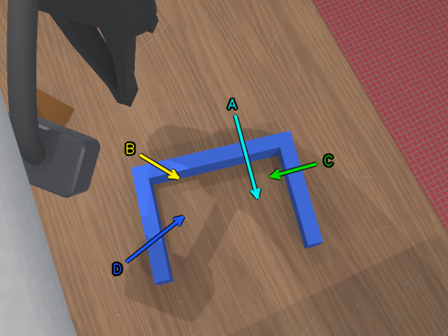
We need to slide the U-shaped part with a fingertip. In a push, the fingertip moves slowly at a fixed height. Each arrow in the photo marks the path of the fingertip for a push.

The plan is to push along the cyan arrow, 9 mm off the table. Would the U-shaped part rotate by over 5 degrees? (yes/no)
yes
